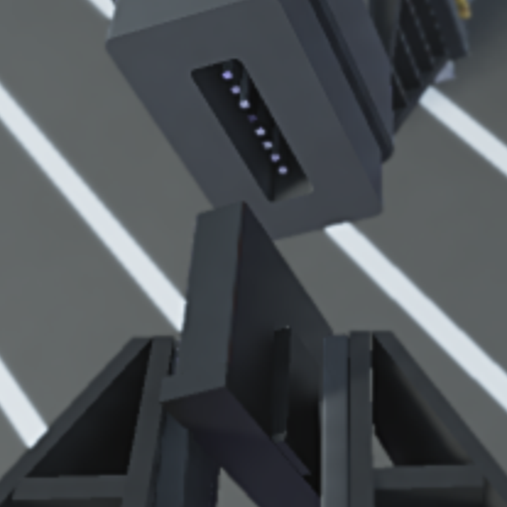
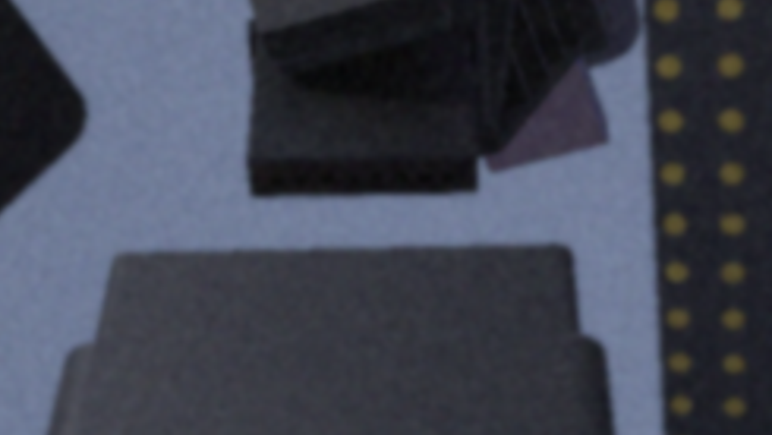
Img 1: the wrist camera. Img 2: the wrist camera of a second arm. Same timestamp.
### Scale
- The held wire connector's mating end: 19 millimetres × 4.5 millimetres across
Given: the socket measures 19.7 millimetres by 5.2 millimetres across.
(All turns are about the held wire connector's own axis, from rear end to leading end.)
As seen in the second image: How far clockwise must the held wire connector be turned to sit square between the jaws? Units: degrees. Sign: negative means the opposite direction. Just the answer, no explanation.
-20

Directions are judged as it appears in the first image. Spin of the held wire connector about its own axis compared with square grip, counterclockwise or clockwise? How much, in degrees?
counterclockwise, 20°

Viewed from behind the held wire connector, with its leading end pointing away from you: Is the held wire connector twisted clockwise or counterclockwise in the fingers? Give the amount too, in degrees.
counterclockwise, 20°

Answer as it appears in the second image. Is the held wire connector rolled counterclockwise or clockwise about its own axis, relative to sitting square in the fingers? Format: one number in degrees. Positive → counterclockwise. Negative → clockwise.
-20
